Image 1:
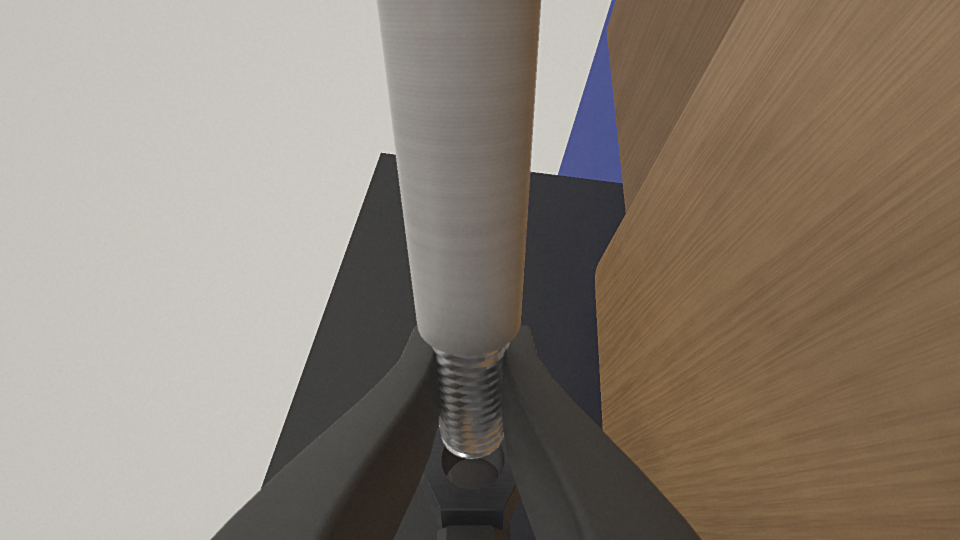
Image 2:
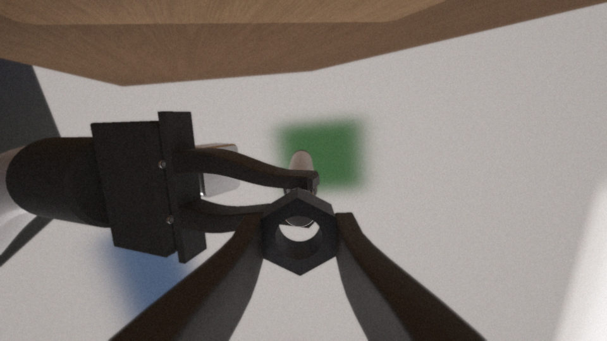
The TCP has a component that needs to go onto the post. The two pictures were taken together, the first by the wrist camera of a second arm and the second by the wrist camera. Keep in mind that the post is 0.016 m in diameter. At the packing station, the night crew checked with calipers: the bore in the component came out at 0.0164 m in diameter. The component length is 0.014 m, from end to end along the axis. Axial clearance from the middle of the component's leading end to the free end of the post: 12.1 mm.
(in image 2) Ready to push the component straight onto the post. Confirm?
Yes. It's lined up and straight, so guide it straight on.
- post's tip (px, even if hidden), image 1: (472, 429)
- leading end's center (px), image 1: (473, 457)
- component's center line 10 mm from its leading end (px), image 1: (473, 478)
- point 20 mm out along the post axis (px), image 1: (473, 475)
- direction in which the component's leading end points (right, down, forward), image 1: [-0.01, -0.83, -0.56]
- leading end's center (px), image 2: (299, 222)
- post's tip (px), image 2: (299, 211)
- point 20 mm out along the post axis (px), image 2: (298, 230)
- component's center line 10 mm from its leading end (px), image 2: (298, 233)
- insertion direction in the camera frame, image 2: [0.00, -0.20, 0.98]
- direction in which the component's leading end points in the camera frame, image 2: [0.00, -0.20, 0.98]
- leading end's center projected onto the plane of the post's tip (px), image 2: (299, 211)
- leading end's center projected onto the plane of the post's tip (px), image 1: (472, 429)
